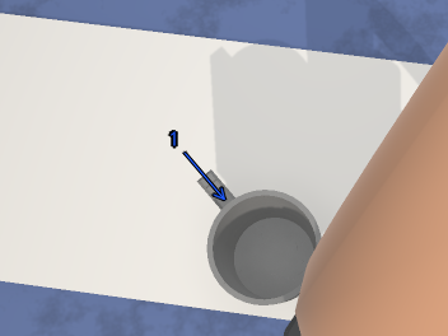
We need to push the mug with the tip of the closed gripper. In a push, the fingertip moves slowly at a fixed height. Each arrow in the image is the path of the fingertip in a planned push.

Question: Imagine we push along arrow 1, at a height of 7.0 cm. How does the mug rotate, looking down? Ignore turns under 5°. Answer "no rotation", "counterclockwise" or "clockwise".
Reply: no rotation
